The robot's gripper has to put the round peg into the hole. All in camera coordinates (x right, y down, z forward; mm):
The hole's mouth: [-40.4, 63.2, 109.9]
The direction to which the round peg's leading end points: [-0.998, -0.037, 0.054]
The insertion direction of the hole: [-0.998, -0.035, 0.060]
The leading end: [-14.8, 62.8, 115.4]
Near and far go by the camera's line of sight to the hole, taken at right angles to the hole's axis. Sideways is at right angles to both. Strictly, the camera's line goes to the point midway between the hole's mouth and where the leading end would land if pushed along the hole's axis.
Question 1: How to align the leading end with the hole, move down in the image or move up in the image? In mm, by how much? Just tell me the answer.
down, 4.7 mm
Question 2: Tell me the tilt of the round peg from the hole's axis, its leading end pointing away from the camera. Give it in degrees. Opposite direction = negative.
0
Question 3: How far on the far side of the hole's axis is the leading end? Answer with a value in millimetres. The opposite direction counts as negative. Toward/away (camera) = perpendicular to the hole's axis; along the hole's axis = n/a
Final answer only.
5.5
